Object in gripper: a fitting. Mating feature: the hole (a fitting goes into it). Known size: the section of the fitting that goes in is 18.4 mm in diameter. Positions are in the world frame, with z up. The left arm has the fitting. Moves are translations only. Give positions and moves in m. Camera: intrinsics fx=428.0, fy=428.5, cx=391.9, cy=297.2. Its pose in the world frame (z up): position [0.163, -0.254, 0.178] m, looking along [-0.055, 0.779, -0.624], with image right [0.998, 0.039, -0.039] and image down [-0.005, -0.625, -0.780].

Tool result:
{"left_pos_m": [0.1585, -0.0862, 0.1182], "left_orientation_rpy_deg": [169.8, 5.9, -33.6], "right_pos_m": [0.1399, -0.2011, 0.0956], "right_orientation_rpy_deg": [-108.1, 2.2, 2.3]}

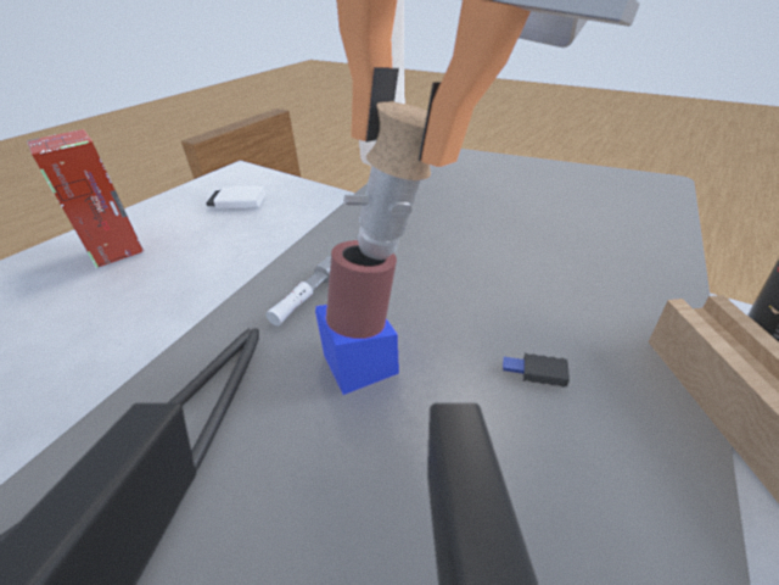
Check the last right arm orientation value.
[-108.1, 2.2, 2.3]
